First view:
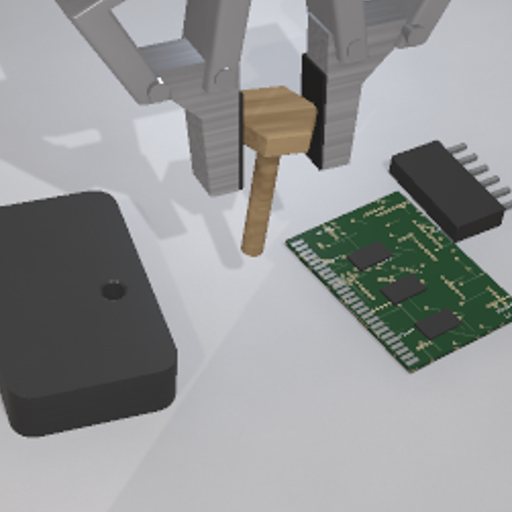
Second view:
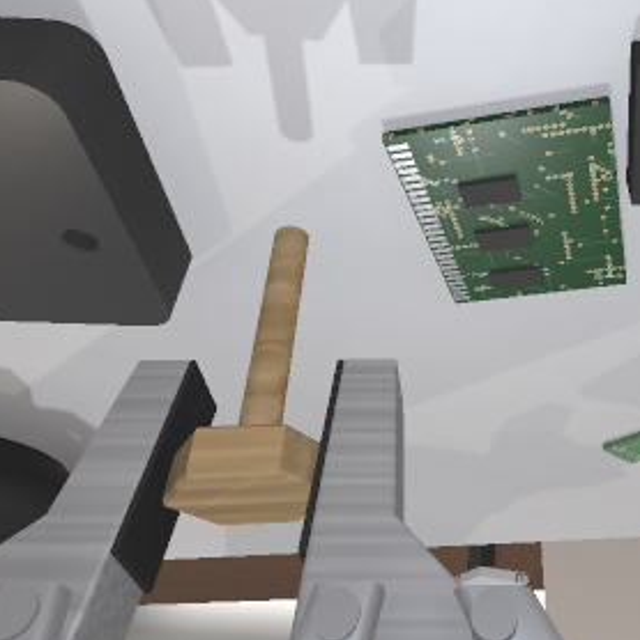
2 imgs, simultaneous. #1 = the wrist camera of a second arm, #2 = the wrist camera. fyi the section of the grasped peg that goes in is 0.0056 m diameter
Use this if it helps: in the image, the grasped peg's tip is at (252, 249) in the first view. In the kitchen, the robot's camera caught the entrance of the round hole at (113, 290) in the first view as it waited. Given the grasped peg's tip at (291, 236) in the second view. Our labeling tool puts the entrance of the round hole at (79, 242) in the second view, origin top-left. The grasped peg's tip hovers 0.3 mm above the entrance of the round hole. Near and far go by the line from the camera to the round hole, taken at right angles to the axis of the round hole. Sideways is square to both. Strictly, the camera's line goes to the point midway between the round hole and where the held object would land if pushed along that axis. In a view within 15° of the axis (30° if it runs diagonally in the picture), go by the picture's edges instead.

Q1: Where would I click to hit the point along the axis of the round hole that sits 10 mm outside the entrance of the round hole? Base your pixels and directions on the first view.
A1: (113, 260)
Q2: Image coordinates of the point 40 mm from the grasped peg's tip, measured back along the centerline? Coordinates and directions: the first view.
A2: (274, 117)
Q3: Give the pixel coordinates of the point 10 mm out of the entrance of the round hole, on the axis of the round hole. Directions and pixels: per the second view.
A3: (53, 291)
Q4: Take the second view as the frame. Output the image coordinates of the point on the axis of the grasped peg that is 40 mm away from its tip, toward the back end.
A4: (250, 484)
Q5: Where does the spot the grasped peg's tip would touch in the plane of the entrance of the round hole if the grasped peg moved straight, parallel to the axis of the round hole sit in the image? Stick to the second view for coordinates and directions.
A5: (292, 235)
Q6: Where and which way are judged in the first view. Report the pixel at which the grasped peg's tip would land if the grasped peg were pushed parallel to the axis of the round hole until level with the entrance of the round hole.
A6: (252, 250)
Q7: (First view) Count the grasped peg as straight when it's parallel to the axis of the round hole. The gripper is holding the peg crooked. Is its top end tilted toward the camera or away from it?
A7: away
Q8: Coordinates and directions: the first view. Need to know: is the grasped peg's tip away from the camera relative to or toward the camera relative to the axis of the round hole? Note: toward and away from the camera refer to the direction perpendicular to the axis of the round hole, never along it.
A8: Away
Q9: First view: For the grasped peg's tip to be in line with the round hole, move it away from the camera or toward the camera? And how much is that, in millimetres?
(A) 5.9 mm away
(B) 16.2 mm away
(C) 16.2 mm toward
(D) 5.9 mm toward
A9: C
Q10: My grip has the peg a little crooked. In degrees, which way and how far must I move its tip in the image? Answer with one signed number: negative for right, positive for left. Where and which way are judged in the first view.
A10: -3°
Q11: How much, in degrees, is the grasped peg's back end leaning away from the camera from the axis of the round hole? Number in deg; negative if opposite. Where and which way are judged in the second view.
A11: -3
